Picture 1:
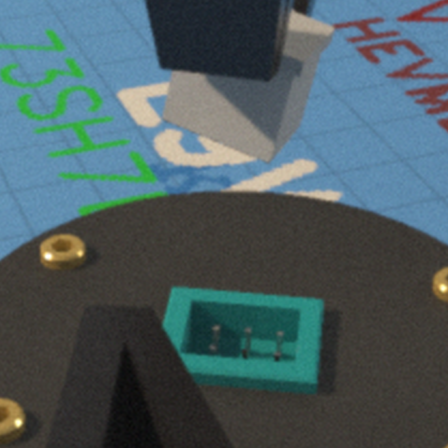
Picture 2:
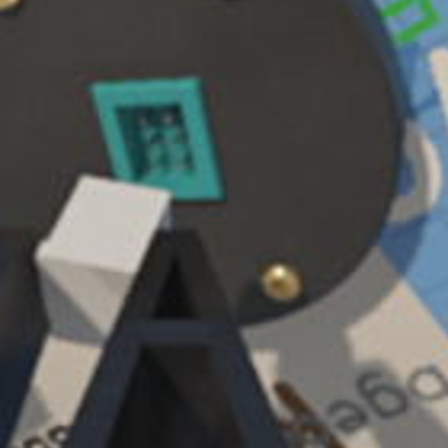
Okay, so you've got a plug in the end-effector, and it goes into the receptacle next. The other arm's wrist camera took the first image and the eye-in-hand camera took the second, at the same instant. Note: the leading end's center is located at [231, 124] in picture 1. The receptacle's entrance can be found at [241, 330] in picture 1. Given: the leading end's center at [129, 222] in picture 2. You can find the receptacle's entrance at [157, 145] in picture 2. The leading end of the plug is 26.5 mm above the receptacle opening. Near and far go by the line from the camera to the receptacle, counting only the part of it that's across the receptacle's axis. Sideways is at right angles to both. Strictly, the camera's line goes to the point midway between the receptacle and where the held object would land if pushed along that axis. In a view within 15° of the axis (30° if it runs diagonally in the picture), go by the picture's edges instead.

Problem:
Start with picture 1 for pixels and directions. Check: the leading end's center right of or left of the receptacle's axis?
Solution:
Left

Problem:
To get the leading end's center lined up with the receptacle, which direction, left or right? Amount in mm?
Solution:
2 mm right

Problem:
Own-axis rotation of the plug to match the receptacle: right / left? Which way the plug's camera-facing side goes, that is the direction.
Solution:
Right

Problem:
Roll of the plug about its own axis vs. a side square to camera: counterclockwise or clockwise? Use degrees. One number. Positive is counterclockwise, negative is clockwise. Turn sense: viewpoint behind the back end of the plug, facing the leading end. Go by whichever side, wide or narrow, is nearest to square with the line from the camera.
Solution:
-15

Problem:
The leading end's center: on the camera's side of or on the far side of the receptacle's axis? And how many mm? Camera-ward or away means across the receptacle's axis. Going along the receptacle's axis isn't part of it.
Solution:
6 mm to the far side

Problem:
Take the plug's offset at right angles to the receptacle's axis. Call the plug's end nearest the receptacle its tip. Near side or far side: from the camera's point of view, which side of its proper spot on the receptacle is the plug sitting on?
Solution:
Far side

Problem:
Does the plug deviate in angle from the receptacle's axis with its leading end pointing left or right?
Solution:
Left

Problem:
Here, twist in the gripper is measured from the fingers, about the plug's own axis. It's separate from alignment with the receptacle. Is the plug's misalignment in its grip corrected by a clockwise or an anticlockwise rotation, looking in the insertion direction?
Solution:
Anticlockwise

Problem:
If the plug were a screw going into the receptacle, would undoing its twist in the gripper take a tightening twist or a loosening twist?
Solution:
It would take a loosening twist of 6 degrees.
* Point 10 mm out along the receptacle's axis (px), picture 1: [243, 266]
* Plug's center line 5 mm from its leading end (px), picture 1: [240, 89]
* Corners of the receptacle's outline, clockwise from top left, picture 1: [191, 299], [300, 309], [294, 363], [179, 353]
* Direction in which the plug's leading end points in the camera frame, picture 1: [-0.23, 0.80, 0.55]
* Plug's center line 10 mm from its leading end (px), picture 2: [103, 280]
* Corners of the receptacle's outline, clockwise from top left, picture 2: [112, 105], [181, 102], [199, 184], [134, 185]
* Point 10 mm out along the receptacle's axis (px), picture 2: [134, 177]
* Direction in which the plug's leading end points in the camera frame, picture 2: [0.14, -0.66, 0.74]
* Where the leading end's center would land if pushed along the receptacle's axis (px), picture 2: [190, 129]
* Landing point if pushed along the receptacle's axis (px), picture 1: [226, 300]

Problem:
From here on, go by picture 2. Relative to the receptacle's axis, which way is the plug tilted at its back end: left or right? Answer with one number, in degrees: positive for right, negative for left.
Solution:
7

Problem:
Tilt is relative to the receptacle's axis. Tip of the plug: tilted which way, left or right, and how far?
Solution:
7° to the left
